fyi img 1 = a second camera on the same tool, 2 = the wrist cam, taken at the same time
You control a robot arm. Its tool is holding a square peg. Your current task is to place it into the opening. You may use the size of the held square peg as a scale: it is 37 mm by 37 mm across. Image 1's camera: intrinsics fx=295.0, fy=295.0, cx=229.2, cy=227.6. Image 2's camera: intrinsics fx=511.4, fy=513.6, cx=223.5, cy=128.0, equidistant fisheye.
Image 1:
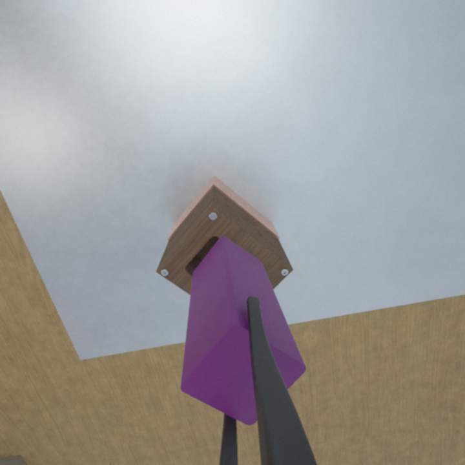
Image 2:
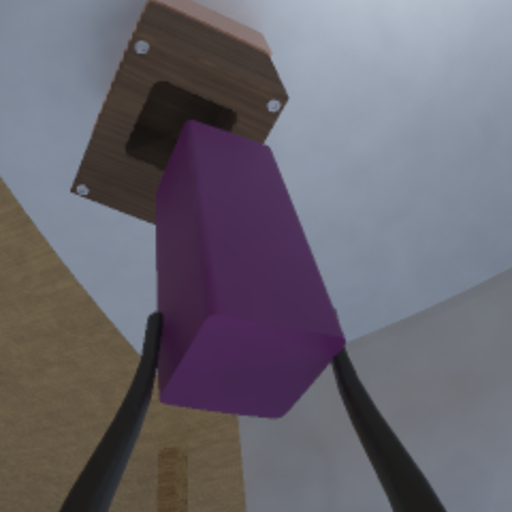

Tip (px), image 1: (227, 268)
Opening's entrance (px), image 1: (217, 266)
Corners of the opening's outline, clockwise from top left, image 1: (214, 234), (252, 263), (220, 296), (183, 269)
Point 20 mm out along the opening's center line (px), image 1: (217, 279)
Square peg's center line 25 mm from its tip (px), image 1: (230, 286)
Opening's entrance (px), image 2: (179, 134)
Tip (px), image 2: (213, 171)
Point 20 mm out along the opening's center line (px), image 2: (178, 155)
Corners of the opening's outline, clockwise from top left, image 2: (156, 78), (239, 114), (201, 185), (122, 154)
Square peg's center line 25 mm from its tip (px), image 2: (219, 207)
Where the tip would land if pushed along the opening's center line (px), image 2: (211, 142)
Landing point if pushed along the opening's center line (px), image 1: (226, 252)
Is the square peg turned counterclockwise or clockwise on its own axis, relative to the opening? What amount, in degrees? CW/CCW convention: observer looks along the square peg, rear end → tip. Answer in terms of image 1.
3 deg counterclockwise
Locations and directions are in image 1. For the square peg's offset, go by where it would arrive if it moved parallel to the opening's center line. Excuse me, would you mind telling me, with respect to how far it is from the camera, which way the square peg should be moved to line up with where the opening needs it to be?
Farther from the camera
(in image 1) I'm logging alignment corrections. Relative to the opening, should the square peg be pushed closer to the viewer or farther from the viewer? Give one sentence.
It should be pushed farther from the viewer.
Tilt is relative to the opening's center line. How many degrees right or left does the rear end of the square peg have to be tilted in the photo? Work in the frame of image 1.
2° left.
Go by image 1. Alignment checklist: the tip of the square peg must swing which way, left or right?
right
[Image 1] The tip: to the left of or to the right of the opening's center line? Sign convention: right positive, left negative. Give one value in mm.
7.5
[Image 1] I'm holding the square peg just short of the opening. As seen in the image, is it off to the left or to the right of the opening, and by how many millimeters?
To the right, 7.5 mm
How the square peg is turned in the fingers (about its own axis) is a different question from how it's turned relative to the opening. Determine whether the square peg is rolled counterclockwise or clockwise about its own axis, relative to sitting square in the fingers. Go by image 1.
Clockwise
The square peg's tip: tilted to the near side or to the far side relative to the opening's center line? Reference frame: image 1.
Far side
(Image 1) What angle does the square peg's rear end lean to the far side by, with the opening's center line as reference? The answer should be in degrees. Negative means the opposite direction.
-3
